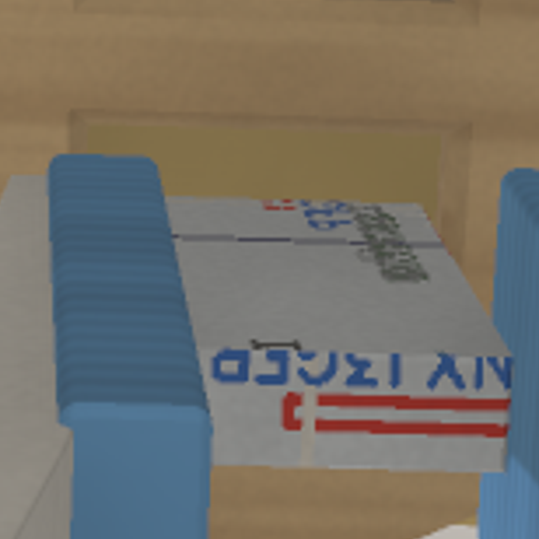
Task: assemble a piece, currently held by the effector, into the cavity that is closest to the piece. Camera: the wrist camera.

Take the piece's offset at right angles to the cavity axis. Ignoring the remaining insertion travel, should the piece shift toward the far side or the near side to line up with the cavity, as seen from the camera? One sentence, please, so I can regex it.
It should shift toward the near side.

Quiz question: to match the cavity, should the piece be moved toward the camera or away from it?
Toward it

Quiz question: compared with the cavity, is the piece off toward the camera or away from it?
Away from it
